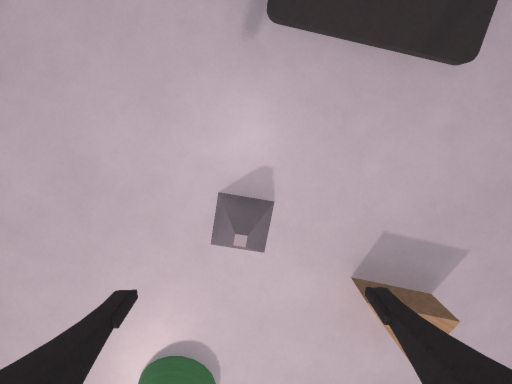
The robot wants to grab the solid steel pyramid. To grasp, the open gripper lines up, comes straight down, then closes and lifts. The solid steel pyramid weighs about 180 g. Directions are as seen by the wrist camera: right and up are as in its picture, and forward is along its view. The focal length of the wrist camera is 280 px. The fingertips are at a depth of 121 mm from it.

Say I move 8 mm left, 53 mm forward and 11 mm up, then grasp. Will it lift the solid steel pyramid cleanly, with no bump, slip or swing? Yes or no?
No
